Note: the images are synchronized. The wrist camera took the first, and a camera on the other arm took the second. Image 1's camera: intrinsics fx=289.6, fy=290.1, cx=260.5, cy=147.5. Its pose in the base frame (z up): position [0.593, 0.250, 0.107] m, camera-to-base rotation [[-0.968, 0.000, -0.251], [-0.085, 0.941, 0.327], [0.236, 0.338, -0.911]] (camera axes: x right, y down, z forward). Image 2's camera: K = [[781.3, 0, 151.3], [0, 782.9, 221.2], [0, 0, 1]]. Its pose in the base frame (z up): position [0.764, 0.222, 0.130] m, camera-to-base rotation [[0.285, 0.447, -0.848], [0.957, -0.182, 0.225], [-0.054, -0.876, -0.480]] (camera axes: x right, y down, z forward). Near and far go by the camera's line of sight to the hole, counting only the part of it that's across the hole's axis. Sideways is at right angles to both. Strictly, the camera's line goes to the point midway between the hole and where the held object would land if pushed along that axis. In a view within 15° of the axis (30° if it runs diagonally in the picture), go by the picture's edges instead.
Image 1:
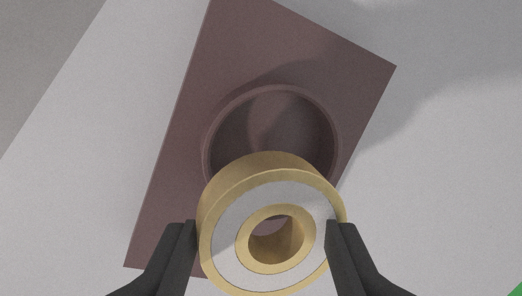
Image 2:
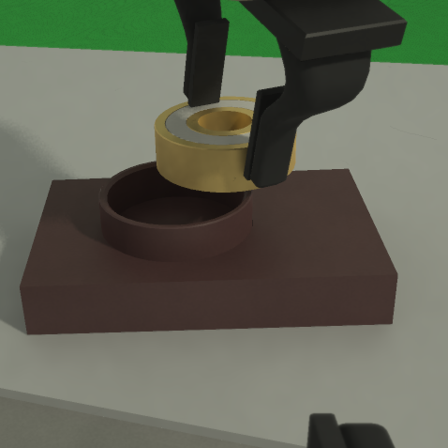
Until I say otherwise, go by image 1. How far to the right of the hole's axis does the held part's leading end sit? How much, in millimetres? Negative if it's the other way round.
-11.4

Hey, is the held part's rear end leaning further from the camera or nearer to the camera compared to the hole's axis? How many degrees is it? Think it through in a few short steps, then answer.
If it were straight, the held part would be seen about 36° from end-on
It's seen about 36° from end-on
Its rear end leans 36 - 36 = 0°
Final answer: 0°

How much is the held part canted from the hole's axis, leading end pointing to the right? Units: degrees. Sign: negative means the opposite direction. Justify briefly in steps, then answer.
Leading end at [265, 214]
10 mm back along its center line: [274, 234]
If it were straight, that would be at [274, 234]
The difference has a component of 0.0 px to the left
At about 3.8 px/mm, that's 0.0 / 3.8 = 0.0 mm
Its rear end leans asin(0.0 / 10) = 0° that way
Final answer: 0

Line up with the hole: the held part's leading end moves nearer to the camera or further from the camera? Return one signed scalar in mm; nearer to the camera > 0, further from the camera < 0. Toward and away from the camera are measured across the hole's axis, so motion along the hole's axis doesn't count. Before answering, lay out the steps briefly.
Image 1: leading end at [265, 214], hole at [276, 158]
Image 2: leading end at [225, 161], hole at [175, 190]
Let g be the gap along the axis, d the offset away from image 1's camera, and s the offset to the right in image 1
s ≈ -11.4 mm
In image 1 it looks 11.0 mm out along the axis: 0.47 g + 0.88 d + 0.12 s = 11.0
In image 2 it looks 7.7 mm out along the axis: 0.9 g + 0.34 d + 0.29 s = 7.7
Solving: g = 8.7 mm, d = 9.4 mm
Final answer: +9.4

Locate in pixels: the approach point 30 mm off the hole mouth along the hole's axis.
[315, 209]

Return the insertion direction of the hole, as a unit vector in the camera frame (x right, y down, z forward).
[-0.24, -0.34, 0.91]

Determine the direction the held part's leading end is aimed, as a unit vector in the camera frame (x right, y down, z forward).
[-0.23, -0.33, 0.91]

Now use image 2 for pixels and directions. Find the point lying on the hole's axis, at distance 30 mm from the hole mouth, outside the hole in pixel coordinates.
[170, 92]

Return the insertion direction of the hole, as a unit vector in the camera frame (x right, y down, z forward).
[0.05, 0.88, 0.48]

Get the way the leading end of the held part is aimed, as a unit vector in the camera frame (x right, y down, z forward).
[0.06, 0.87, 0.48]

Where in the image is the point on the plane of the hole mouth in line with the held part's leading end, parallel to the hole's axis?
[225, 188]

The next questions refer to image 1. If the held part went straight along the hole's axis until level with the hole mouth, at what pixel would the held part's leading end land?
[258, 199]
